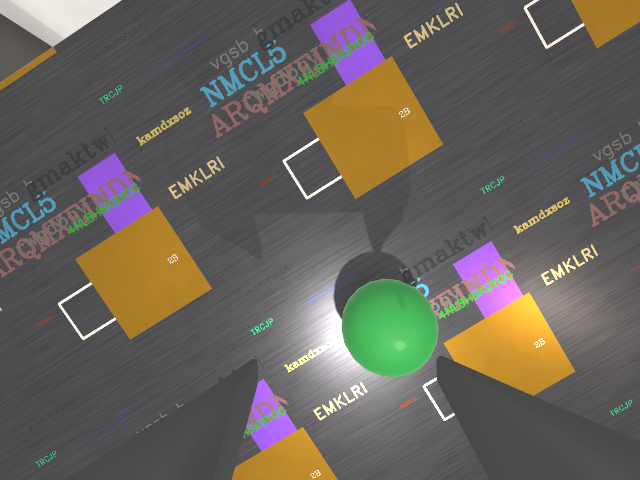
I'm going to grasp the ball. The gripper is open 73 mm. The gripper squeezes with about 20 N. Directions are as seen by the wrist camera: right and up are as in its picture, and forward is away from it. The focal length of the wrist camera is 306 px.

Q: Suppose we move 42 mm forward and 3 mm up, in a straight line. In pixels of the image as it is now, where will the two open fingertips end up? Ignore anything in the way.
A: (273, 332) and (407, 330)

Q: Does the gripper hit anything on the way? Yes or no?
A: Yes

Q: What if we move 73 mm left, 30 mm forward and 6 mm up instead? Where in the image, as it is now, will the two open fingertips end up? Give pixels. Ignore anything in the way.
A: (125, 334) and (269, 332)

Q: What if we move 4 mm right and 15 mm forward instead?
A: (273, 356) and (432, 354)

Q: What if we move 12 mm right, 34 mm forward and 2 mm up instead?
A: (294, 338) and (434, 336)

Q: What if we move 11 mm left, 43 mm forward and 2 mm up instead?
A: (254, 333) and (386, 331)

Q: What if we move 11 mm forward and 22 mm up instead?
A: (262, 311) and (427, 308)

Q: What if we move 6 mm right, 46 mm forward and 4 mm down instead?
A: (286, 342) and (416, 340)

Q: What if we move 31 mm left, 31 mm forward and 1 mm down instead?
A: (209, 347) and (352, 344)
